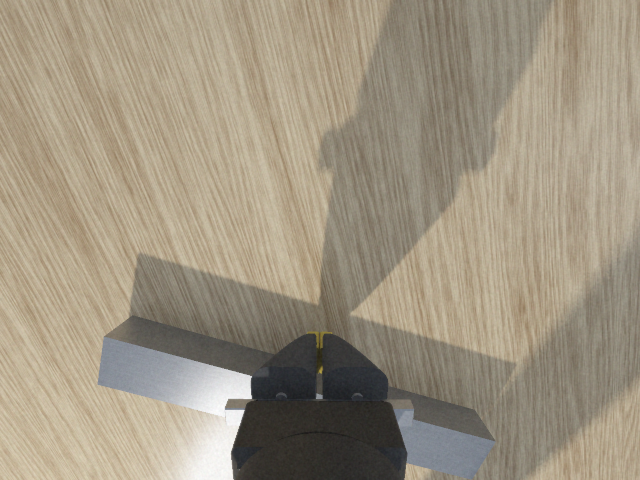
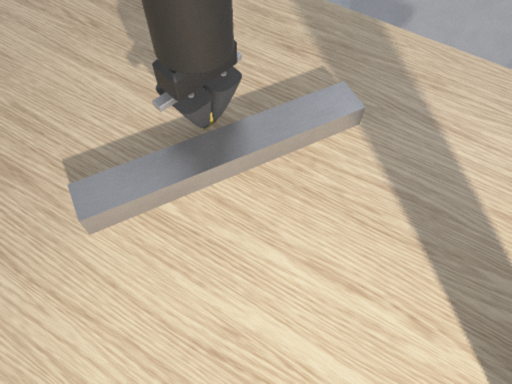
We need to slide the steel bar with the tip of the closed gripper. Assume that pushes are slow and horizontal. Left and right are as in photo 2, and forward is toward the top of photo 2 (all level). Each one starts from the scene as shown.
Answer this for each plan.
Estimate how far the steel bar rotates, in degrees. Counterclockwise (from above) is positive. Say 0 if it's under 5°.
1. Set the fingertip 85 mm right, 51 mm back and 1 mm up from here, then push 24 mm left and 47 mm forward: 19
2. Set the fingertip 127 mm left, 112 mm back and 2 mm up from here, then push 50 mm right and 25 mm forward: 0
